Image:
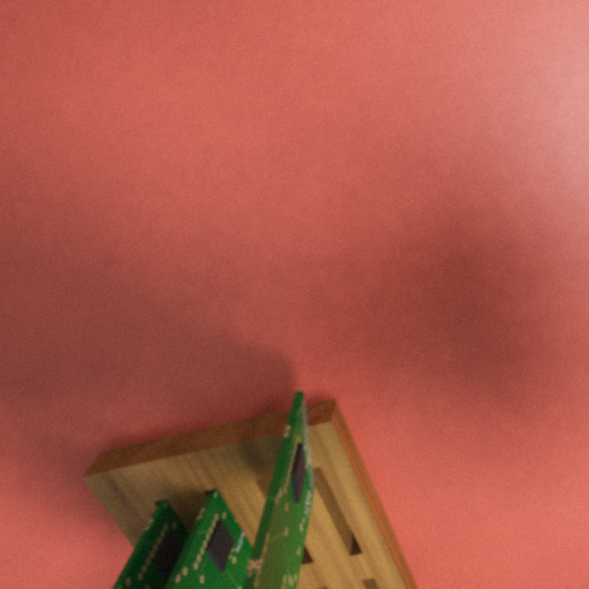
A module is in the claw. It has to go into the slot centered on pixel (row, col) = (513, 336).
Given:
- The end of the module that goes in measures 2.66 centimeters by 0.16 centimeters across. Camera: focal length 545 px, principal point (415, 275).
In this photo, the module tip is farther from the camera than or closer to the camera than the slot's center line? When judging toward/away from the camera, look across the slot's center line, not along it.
Closer
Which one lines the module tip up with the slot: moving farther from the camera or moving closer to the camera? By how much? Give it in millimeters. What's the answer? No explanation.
20 mm farther
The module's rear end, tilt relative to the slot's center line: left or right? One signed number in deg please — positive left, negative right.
-3
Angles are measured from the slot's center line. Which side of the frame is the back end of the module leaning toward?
Right
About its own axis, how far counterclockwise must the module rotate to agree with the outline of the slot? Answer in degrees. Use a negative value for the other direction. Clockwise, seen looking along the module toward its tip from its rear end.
+16
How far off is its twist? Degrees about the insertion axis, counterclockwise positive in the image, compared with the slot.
-16
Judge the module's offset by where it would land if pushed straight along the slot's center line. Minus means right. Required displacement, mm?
-10 mm
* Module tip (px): (305, 441)
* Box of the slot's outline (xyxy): [307, 466, 363, 556]
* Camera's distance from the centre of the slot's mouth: 13.7 cm
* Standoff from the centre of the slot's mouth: 0 mm
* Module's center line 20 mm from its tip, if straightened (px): (283, 520)
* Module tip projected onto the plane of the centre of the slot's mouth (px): (306, 440)
